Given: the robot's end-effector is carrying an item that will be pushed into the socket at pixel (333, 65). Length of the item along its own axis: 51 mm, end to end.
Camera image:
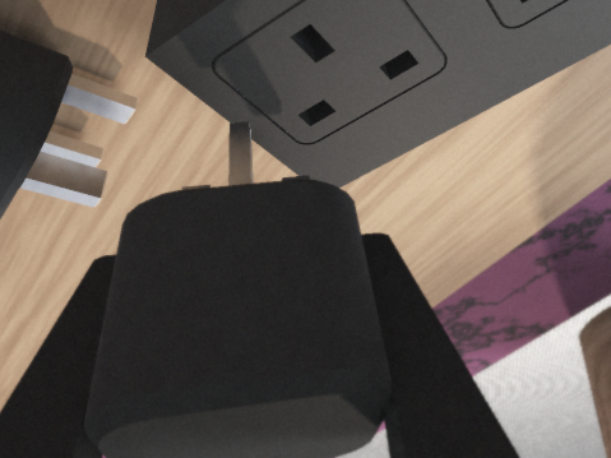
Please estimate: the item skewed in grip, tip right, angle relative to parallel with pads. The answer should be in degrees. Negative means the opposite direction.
-1
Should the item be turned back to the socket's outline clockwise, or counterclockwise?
counterclockwise
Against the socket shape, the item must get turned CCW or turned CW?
CCW
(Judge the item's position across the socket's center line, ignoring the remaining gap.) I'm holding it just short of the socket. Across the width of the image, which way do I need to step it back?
To the right.
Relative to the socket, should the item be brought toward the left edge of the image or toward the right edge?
It should be brought toward the right edge.
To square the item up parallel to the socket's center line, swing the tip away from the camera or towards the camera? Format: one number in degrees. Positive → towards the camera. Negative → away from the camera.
0
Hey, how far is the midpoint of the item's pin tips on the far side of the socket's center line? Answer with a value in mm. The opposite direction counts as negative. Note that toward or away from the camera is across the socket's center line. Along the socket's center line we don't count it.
15.6
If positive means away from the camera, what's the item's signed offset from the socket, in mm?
+15.6 mm
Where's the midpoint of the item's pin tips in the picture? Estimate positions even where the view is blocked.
[243, 157]
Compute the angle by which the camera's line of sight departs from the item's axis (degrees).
50°
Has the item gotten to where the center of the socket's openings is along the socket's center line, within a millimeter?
No
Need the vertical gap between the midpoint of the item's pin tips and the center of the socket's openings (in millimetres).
9.0 mm
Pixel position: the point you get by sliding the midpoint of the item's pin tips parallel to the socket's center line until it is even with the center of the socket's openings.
[243, 126]
